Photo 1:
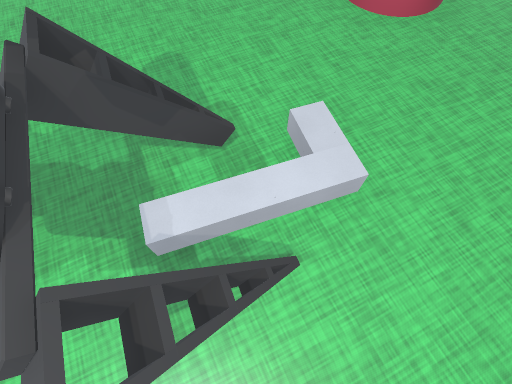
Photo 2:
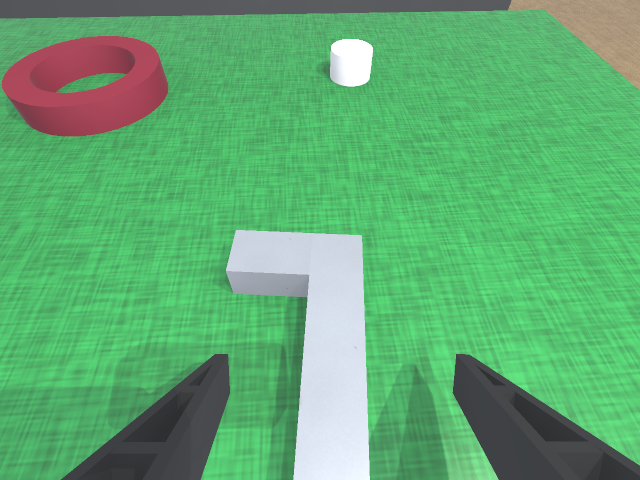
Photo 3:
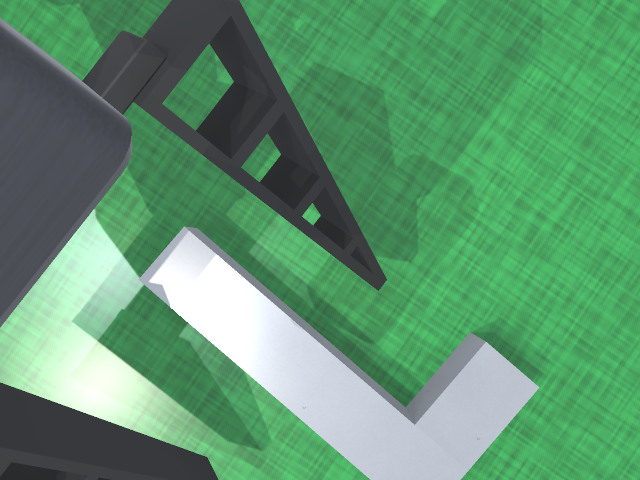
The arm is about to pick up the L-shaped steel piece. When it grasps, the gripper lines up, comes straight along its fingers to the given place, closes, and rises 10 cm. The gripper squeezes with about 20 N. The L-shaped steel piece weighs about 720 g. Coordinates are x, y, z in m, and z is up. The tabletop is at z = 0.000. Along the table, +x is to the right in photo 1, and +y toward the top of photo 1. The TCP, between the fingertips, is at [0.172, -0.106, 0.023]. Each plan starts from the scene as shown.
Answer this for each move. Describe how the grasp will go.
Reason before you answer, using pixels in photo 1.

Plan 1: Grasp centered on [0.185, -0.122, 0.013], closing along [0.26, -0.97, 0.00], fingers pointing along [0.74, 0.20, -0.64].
Open fingertips: [257, 166] and [301, 303]
Their height above the table: 0.013 m
Way in: clear.
The fingers overlap it by 0.023 m from their tips.
Width at the pads: 0.028 m
Once gripped, the pads press on it head-on.
Weight: about 720 g
Center of mass: [271, 182]
The pads can hold that.
Answer: It's held firmly, and lifts cleanly.

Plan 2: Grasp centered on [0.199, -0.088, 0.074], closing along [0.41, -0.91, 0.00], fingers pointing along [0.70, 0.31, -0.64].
Open fingertips: [272, 48] and [369, 180]
Their height above the table: 0.074 m
Way in: clear.
Between the pads: nothing. They close 0.061 m to the side of it.
Answer: The fingers miss it, and close on air.
